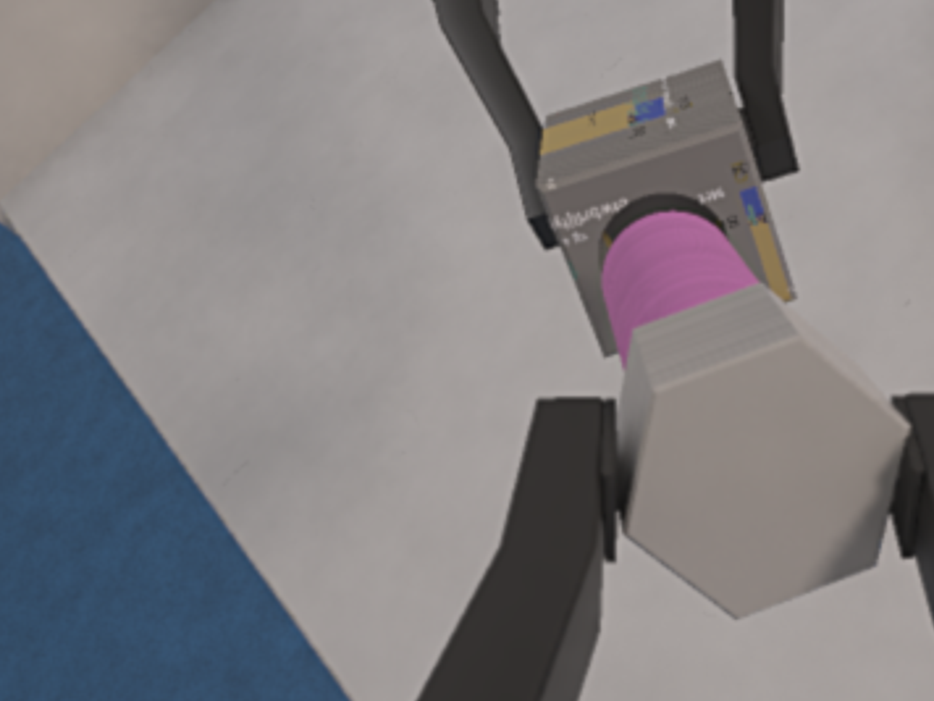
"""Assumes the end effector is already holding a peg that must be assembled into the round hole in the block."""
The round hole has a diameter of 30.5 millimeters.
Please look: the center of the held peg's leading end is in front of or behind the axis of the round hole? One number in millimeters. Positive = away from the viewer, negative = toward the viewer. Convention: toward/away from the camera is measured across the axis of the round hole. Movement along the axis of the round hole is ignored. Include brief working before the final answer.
Tip at (669, 276), round hole at (664, 253)
Gap along the axis ≈ 32.0 mm
Pushed straight in, it lands at (661, 211)
Its miss has a component of 42.2 px toward the viewer
Scale that way ≈ 3.98 px/mm
Offset = 42.2 / 3.98 = 10.6 mm
=> -10.6
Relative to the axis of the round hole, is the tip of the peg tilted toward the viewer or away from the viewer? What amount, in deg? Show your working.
Tip at (669, 276)
50 mm back along its center line: (709, 360)
If it were straight, that would be at (685, 419)
The difference has a component of 51.6 px toward the viewer
At about 5.34 px/mm, that's 51.6 / 5.34 = 9.7 mm
Its back end leans asin(9.7 / 50) = 11° that way, so its tip points away from the viewer
=> 11° away
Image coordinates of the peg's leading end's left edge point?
(611, 284)
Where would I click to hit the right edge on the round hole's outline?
(730, 246)
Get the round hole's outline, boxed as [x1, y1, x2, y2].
[598, 192, 729, 312]
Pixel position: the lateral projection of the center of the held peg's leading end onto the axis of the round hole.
(671, 322)
